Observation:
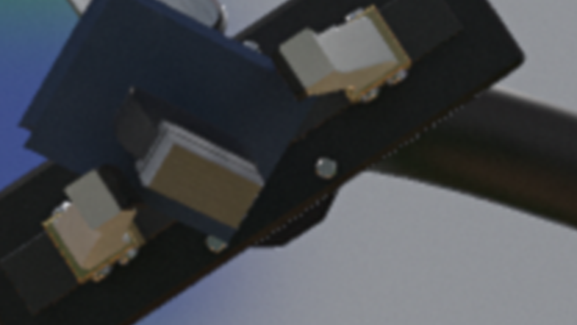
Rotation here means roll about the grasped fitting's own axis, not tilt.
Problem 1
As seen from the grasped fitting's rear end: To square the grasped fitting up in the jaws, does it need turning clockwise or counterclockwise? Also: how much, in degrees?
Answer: Counterclockwise, 27°
